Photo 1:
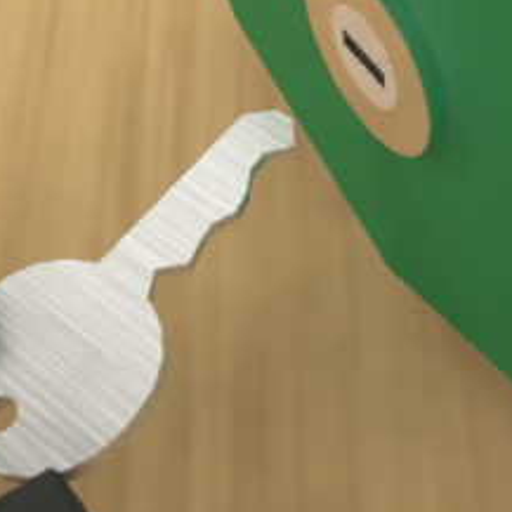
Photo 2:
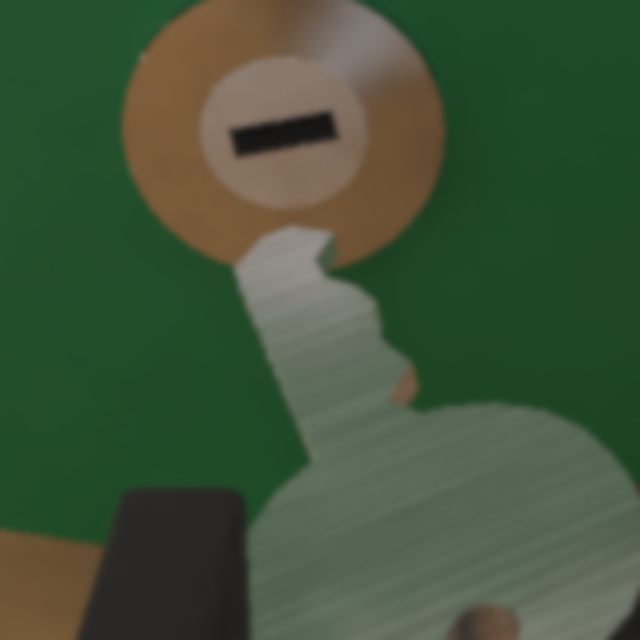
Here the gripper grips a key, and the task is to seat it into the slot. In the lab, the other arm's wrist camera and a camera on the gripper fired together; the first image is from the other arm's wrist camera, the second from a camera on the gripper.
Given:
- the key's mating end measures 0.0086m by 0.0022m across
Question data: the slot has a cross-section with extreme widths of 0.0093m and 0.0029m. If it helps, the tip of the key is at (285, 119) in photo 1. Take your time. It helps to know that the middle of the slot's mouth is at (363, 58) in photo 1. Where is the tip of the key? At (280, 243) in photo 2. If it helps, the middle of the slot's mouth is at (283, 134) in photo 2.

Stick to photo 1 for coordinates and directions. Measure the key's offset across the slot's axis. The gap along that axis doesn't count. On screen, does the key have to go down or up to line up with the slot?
Up
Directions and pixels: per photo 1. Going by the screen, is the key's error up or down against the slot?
The error is down on the screen.
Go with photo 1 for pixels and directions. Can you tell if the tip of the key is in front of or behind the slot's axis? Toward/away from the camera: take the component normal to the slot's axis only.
behind
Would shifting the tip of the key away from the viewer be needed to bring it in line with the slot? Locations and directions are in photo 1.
no
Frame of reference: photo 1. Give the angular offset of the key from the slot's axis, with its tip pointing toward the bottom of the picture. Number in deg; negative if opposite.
-17
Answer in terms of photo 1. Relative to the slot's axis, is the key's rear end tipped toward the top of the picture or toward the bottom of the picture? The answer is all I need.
down
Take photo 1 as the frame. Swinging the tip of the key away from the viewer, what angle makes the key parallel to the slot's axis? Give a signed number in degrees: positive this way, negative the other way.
-9
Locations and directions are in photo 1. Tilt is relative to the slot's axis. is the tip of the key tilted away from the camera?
yes
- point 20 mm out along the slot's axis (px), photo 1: (224, 130)
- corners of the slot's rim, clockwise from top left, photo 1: (342, 27), (384, 74), (384, 89), (343, 43)
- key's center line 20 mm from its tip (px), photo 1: (176, 235)
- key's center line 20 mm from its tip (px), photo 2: (349, 380)
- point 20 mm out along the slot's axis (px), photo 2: (257, 254)
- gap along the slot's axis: 11.8 mm
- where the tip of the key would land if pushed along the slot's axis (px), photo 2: (294, 174)
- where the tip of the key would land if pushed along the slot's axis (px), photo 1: (363, 78)
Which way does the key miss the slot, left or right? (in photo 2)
right
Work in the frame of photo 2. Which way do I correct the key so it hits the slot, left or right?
left
